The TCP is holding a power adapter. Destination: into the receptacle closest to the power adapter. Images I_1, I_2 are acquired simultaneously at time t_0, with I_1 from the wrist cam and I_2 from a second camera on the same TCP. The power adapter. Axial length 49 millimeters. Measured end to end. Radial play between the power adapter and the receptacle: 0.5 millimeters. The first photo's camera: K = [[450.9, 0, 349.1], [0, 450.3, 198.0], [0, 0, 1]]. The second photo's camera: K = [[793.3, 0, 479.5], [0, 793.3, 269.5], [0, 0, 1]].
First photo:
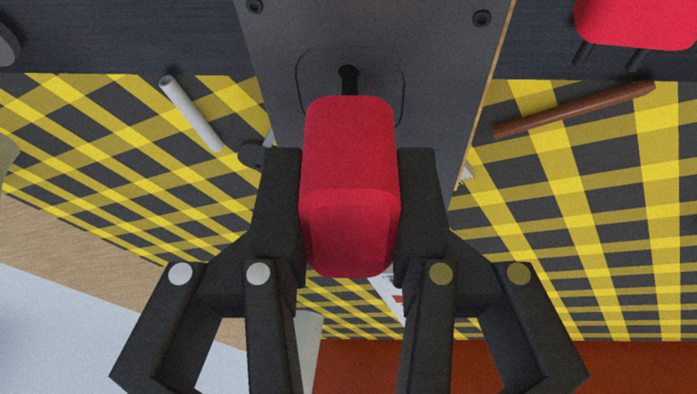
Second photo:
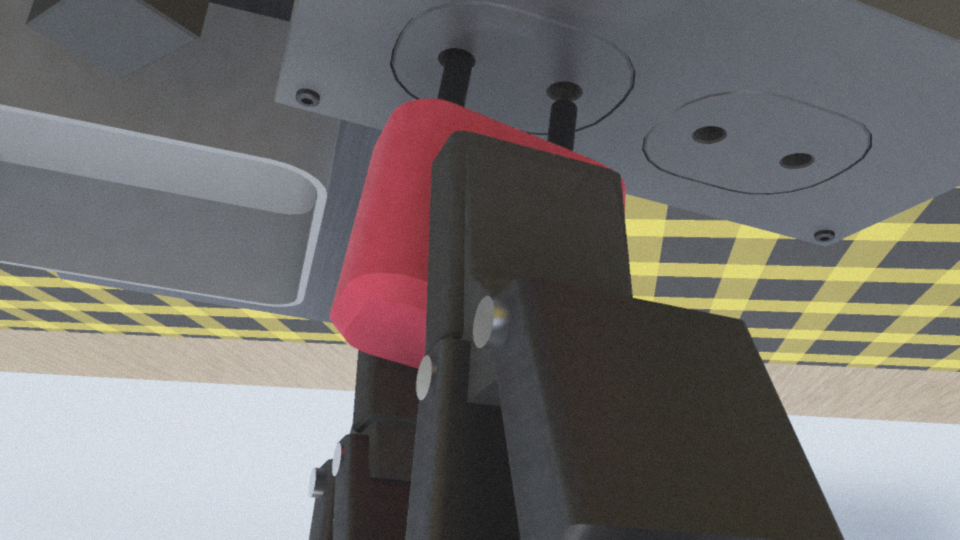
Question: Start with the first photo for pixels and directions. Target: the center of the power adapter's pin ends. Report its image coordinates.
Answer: x=349, y=101

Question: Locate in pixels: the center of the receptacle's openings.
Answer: x=350, y=96

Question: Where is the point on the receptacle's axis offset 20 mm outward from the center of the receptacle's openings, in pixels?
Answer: x=339, y=151

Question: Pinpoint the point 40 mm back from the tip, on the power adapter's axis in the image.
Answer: x=349, y=214

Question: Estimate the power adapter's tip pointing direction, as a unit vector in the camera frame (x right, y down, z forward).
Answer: [0.00, -0.81, 0.59]

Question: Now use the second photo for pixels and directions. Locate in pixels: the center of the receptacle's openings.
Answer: x=511, y=76

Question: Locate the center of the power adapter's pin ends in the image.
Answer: x=512, y=84

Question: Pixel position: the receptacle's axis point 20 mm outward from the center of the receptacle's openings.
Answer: x=502, y=186

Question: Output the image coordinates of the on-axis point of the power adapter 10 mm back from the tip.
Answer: x=505, y=131

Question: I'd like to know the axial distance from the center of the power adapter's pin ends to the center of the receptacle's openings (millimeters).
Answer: 2 mm

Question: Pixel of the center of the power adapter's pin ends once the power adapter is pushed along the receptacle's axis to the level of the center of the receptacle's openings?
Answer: x=513, y=76

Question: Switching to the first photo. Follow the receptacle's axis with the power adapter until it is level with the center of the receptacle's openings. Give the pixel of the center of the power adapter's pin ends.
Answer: x=350, y=97

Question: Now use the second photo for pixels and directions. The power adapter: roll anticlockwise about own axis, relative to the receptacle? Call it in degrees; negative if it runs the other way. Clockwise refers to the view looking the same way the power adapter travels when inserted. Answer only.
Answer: -2

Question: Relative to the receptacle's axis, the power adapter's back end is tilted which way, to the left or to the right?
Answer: left

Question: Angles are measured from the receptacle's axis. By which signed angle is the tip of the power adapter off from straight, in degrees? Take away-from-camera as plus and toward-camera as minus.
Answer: +10°
